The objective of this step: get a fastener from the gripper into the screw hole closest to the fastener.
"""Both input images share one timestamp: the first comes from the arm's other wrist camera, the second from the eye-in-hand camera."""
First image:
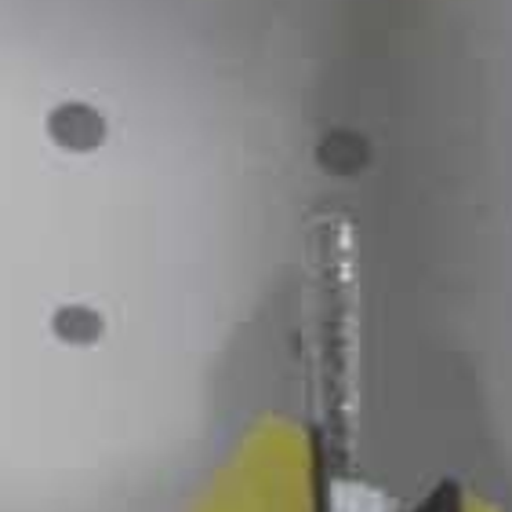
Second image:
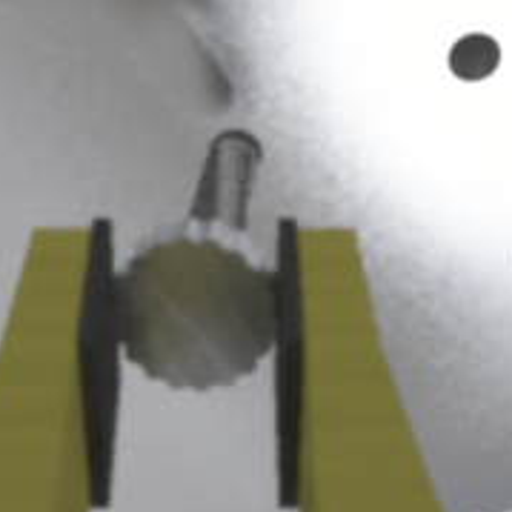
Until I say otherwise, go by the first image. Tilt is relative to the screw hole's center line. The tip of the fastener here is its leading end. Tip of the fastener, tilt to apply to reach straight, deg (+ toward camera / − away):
-11°

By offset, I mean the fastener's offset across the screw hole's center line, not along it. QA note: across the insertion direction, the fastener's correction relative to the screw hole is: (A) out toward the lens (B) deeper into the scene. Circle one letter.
A

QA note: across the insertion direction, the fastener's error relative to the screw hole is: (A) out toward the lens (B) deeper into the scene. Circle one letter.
B

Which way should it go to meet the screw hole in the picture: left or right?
Right

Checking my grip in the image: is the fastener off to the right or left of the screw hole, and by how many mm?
Left, 1 mm
